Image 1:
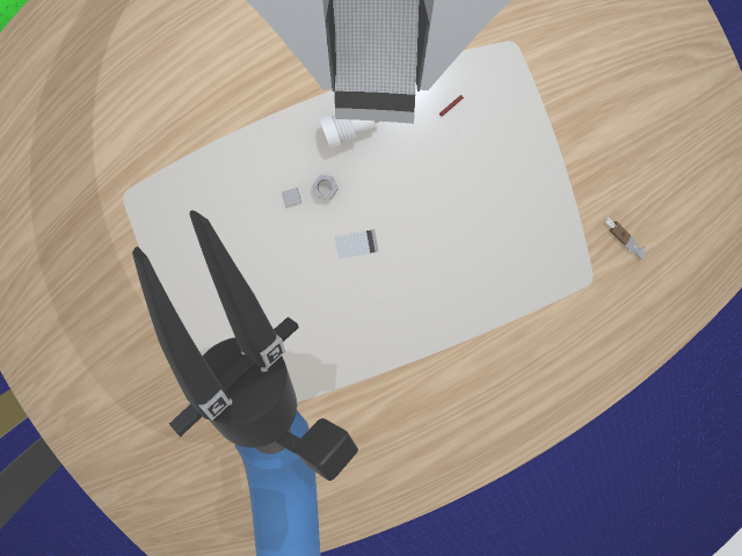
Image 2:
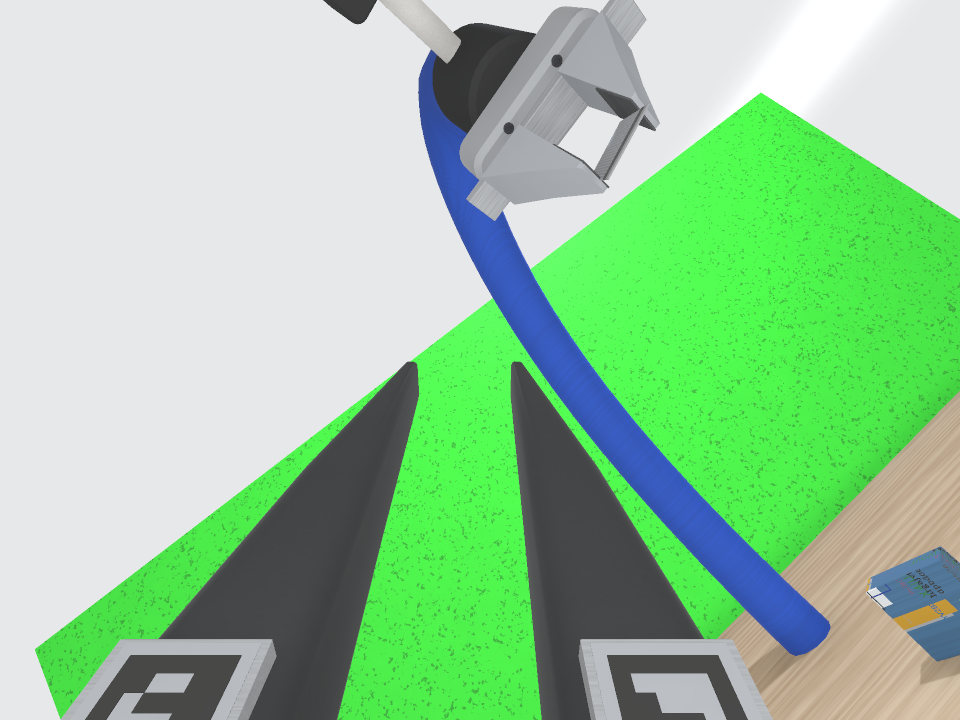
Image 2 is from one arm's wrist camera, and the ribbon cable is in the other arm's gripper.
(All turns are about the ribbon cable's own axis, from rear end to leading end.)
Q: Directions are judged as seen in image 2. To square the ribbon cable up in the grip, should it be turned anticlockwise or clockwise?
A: Clockwise
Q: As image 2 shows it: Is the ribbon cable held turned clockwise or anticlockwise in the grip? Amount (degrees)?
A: Anticlockwise, 12°
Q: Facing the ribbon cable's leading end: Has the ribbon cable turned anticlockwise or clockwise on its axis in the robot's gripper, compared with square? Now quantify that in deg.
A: Anticlockwise, 12°
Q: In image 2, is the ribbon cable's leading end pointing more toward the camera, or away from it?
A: Toward
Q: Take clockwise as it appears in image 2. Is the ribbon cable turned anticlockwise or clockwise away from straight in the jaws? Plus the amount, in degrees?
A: Anticlockwise, 12°
